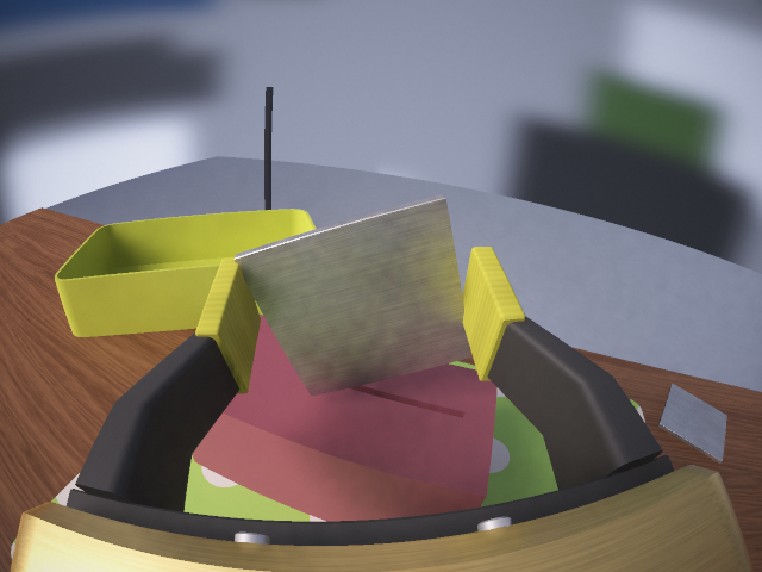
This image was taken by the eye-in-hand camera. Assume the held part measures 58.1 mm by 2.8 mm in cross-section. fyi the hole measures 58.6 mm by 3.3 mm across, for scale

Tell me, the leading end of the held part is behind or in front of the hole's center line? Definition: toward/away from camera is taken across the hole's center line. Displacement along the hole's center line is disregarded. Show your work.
Leading end at (389, 376), hole at (390, 396)
Gap along the axis ≈ 14.8 mm
Pushed straight in, it lands at (385, 404)
Its miss has a component of 9.0 px toward the viewer
Scale that way ≈ 1.85 px/mm
Offset = 9.0 / 1.85 = 4.9 mm
Answer: In front
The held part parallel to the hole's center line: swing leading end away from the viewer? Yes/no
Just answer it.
No
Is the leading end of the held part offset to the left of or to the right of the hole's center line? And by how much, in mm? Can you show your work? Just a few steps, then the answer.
Leading end at (389, 376), hole at (390, 396)
Gap along the axis ≈ 14.8 mm
Pushed straight in, it lands at (385, 404)
Its miss has a component of 3.4 px to the left
Scale that way ≈ 2.64 px/mm
Offset = 3.4 / 2.64 = 1.3 mm
Answer: Left, 1.3 mm
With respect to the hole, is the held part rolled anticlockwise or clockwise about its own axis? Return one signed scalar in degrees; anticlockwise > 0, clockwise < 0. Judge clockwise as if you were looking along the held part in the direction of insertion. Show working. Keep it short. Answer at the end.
Across its leading end, its midline runs from (311, 393) to (469, 354)
Matched to the hole, that would run from (317, 370) to (472, 379)
So it's rolled about 22° anticlockwise
Answer: 22
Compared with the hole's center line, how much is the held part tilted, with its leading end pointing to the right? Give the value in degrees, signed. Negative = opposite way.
18
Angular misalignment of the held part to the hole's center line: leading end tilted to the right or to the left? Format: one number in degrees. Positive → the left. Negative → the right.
-18
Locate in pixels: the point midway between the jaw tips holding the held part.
(358, 286)
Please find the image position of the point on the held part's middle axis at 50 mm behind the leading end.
(345, 255)
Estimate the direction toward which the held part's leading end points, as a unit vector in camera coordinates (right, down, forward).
[0.25, 0.79, 0.56]
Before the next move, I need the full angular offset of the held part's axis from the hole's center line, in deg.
21°
